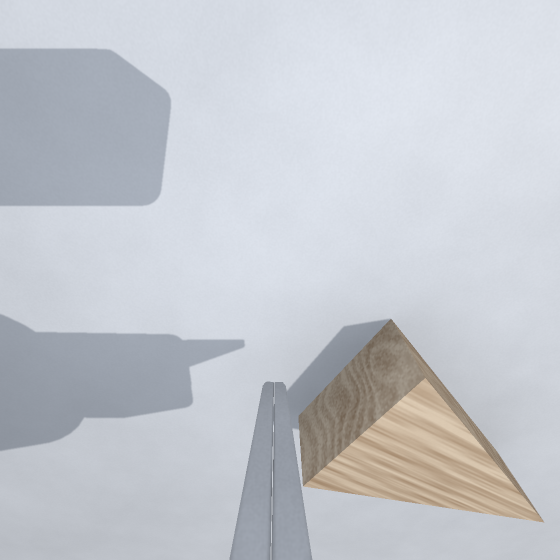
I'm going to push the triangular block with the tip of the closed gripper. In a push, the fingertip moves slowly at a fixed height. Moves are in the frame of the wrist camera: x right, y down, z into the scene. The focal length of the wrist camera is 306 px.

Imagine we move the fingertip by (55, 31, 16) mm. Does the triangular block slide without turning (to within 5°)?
Yes.
